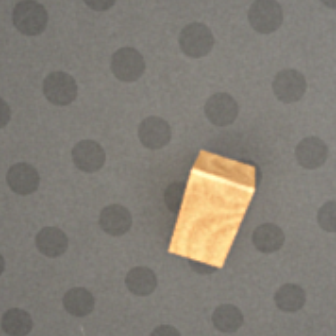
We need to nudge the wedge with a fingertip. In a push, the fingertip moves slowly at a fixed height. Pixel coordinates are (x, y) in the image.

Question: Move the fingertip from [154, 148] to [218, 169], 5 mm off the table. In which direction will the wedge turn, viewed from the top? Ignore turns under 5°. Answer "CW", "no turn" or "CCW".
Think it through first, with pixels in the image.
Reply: In the image, it goes mostly right.
The center of mass is at [214, 202]. Projected to the push's height, it's at [215, 197].
The push's line passes above the center of mass.
Pushing right, above the center of mass, turns it clockwise.
Answer: CW
